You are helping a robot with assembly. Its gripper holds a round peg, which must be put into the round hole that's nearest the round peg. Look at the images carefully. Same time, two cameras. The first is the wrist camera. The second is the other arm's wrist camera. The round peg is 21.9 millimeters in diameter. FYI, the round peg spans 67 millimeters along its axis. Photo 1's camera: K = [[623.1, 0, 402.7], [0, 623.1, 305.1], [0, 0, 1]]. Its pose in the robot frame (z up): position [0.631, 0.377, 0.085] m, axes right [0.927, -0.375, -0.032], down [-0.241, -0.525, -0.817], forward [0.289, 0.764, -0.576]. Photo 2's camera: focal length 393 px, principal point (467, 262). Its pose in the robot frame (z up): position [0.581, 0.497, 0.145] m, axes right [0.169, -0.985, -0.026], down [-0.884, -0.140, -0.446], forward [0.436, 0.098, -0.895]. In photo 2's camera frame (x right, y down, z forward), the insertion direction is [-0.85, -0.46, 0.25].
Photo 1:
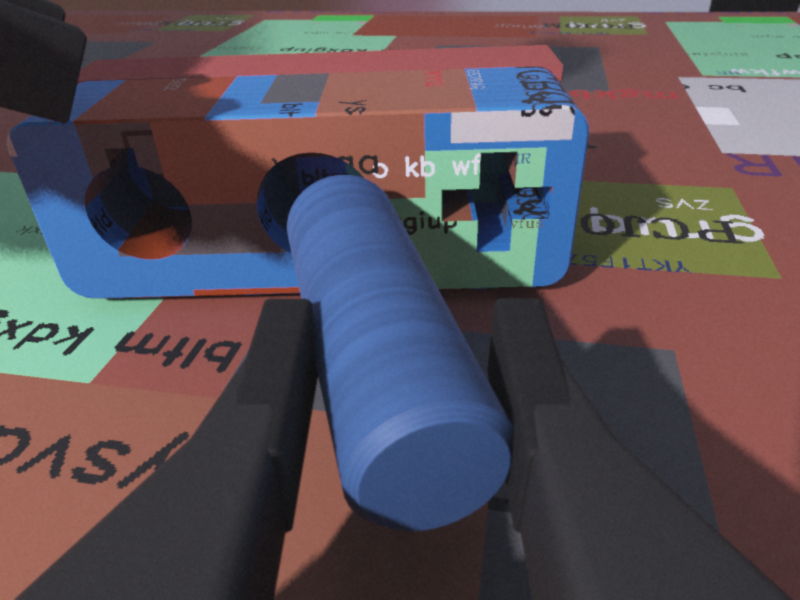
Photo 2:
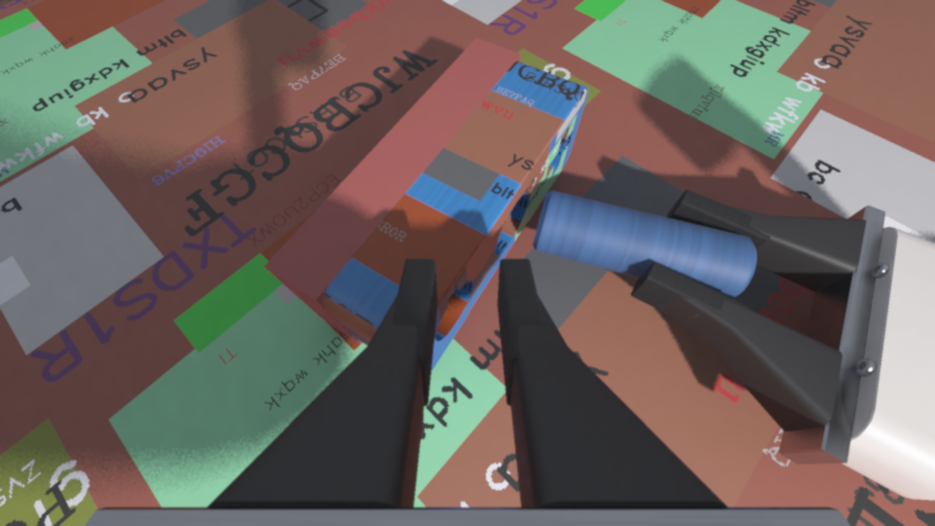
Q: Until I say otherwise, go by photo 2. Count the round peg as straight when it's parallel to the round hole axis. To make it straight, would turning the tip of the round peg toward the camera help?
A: No
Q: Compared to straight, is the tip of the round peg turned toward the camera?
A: Yes
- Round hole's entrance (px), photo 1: (316, 209)
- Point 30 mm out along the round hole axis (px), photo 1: (297, 286)
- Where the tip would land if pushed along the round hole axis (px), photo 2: (521, 211)
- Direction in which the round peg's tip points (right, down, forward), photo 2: [-0.95, -0.26, 0.15]
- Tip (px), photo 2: (539, 219)
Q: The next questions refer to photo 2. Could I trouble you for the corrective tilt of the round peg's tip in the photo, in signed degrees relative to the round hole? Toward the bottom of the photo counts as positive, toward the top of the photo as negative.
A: -12°
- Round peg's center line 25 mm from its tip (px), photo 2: (609, 237)
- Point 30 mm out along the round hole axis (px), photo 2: (590, 262)
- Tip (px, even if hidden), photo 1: (340, 222)
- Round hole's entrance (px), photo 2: (513, 223)
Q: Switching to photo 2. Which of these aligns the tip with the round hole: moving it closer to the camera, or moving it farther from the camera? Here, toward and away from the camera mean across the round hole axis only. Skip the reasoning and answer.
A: Closer
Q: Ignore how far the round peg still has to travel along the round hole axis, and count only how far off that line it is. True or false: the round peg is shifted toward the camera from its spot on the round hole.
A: False
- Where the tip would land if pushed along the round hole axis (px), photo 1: (343, 206)
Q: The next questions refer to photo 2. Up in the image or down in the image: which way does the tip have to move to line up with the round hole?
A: Down
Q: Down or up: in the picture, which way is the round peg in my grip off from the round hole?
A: up
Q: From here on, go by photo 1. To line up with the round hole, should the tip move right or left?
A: Left
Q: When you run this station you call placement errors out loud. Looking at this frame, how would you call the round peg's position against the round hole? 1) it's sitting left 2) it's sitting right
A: 2
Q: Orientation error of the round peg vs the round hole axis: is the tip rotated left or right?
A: Left
